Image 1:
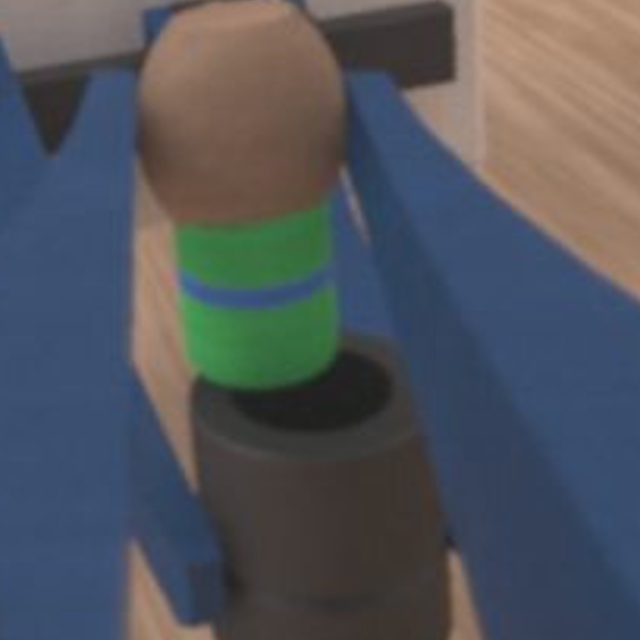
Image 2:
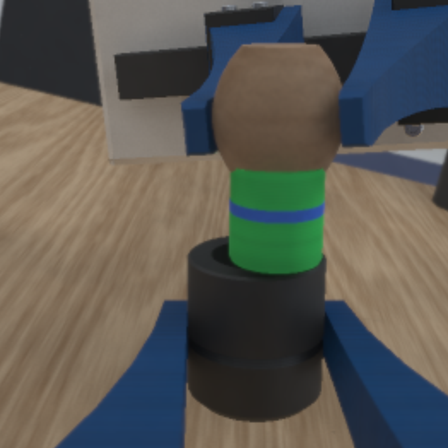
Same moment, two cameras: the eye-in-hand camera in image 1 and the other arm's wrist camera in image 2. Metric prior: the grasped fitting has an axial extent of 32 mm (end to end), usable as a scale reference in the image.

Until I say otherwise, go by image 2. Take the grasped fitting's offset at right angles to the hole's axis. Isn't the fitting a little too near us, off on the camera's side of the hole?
Yes
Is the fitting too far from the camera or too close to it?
Too close to the camera, by 5.6 mm.
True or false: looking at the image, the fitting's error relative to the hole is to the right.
True
